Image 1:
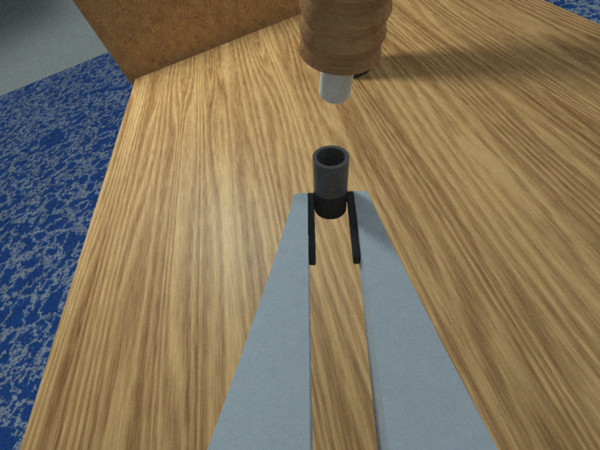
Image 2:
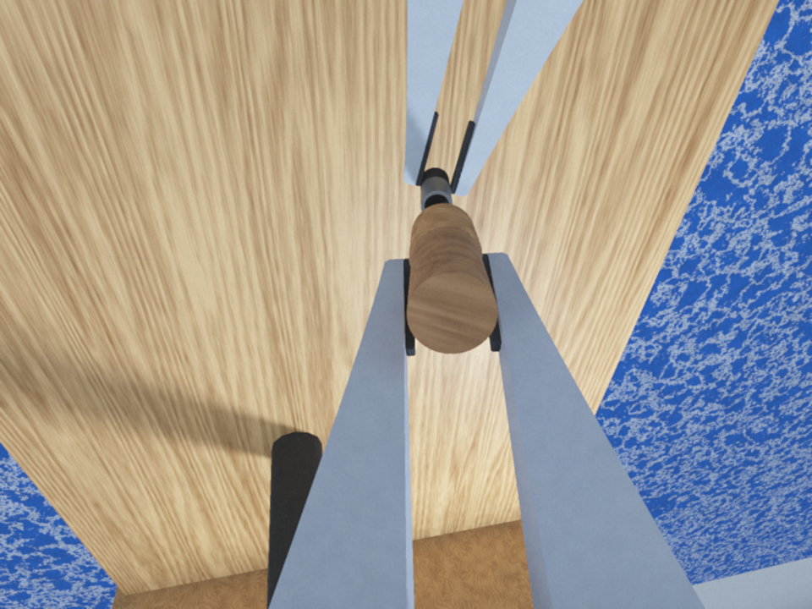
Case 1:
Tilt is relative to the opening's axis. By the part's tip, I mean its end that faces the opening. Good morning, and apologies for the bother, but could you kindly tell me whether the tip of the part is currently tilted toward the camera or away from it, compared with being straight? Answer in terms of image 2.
Away

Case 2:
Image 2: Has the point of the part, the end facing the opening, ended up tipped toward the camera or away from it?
Away from it

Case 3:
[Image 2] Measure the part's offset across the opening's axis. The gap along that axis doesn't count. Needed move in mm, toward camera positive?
-4.3 mm

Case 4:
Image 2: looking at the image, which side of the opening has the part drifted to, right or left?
right

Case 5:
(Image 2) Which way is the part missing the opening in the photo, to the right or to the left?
It's missing it to the right.
